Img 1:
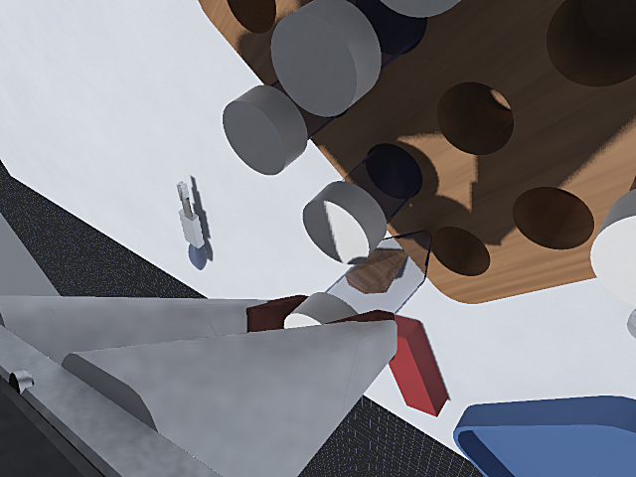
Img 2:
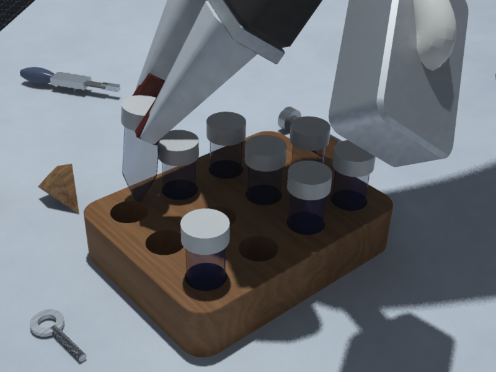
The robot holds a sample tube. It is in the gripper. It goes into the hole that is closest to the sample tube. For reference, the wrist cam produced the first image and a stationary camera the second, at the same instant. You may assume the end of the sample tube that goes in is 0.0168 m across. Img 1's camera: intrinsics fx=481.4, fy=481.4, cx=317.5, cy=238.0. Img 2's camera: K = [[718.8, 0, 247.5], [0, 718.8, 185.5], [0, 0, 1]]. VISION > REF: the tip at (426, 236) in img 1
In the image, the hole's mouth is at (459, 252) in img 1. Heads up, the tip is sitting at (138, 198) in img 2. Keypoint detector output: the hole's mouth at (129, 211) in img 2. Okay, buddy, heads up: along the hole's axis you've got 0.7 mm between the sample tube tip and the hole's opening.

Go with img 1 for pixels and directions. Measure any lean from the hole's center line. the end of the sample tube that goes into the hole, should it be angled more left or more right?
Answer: left
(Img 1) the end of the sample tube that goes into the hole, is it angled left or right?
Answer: right
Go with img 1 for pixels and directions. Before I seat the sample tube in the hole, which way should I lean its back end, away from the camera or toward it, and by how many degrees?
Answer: Away from the camera, by 5 degrees.
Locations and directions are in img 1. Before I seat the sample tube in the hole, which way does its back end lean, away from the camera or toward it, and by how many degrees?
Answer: Toward the camera, by 5 degrees.
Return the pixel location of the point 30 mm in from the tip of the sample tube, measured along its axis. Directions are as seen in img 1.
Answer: (369, 294)
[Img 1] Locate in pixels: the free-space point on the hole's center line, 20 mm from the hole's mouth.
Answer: (427, 298)
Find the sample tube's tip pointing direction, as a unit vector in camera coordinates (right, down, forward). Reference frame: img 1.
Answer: [0.62, -0.51, 0.59]
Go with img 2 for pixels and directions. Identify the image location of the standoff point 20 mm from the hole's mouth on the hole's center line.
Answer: (126, 177)
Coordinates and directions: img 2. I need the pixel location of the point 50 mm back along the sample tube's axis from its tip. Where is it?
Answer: (143, 108)
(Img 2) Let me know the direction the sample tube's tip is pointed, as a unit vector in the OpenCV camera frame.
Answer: [-0.13, 0.83, 0.54]
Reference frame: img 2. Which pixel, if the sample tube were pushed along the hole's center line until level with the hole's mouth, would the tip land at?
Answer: (138, 199)
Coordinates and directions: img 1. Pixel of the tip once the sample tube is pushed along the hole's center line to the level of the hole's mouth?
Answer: (427, 234)
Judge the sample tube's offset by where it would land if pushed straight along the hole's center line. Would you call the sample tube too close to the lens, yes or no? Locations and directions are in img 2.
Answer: No
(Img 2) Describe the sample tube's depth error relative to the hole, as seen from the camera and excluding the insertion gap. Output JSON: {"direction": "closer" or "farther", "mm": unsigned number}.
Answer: {"direction": "farther", "mm": 9.3}
